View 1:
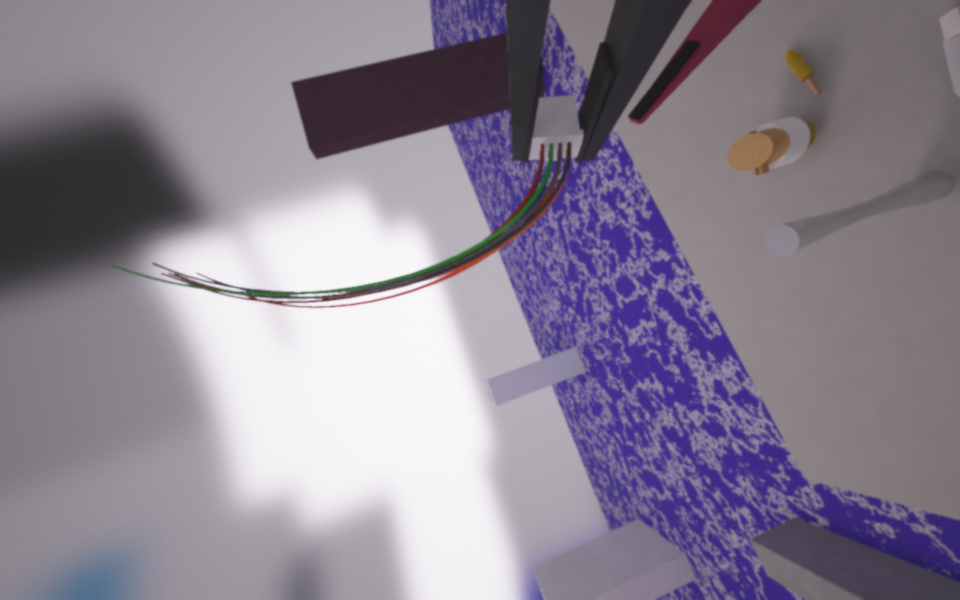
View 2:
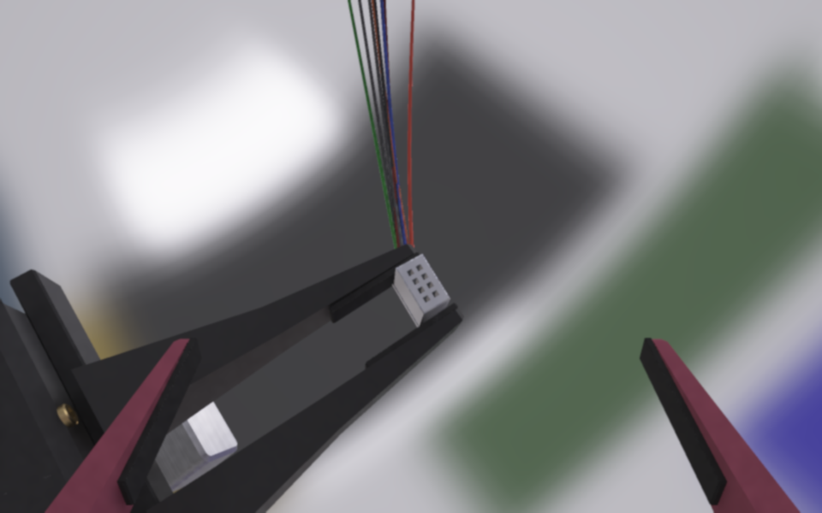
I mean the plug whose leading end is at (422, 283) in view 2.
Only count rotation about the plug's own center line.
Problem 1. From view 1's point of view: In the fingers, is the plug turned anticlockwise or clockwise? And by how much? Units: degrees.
Anticlockwise, 4°
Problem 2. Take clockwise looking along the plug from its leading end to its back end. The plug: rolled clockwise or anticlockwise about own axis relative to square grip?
Clockwise
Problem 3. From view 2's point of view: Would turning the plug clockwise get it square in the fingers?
No
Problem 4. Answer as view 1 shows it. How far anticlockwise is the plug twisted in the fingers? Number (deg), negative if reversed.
4
